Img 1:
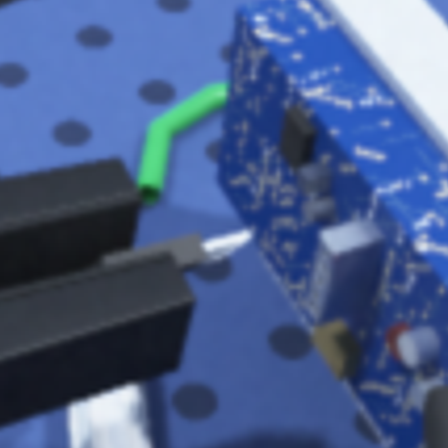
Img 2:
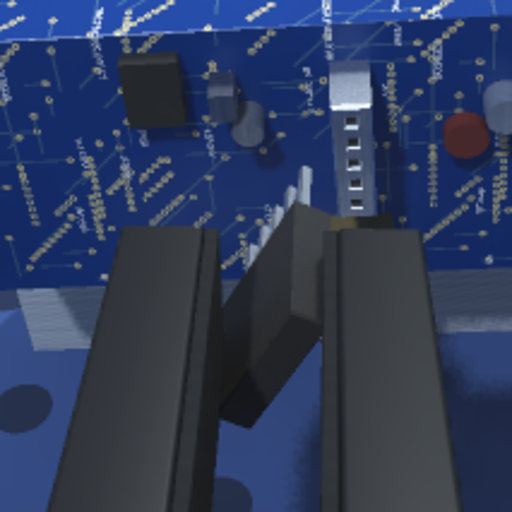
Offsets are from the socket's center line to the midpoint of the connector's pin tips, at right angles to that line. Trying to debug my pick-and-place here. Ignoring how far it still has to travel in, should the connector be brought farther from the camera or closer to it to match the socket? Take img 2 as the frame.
Farther
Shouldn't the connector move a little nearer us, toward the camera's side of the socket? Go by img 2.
No
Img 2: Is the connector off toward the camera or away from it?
toward
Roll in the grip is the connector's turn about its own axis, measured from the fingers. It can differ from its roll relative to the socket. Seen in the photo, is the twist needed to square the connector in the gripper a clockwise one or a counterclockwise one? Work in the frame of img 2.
It's a counterclockwise twist.
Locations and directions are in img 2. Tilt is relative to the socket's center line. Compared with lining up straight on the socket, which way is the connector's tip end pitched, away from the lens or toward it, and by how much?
Away from the lens, 2°
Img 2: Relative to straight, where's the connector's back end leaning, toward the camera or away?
It's leaning toward the camera.
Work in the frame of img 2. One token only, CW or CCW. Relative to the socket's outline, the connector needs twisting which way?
CCW
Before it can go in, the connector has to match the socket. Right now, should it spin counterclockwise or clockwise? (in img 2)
counterclockwise
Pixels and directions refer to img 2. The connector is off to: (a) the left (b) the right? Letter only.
a
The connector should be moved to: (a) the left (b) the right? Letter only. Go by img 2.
b
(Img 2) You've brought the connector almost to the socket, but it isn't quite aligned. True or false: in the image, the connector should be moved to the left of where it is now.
False
